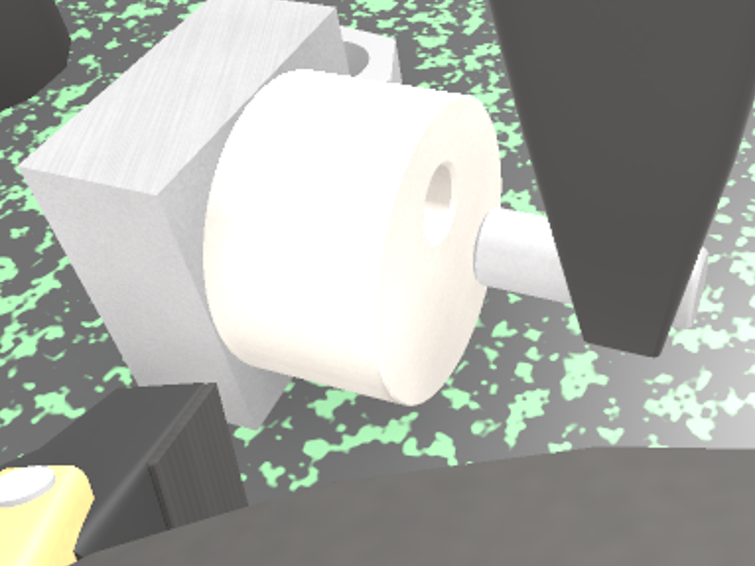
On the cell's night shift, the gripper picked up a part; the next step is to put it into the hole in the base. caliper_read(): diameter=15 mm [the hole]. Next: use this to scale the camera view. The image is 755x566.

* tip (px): (485, 245)
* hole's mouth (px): (441, 203)
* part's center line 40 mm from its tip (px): (698, 289)
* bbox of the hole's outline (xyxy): [425, 165, 455, 240]
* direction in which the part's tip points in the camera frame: [-0.94, -0.22, 0.26]
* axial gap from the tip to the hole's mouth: 13.0 mm
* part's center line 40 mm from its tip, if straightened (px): (698, 289)
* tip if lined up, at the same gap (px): (503, 215)
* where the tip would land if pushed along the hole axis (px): (422, 232)
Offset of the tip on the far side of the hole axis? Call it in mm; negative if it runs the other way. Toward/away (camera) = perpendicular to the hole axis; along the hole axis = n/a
-7.0
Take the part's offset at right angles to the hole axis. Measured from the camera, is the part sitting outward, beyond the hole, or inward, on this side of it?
Inward
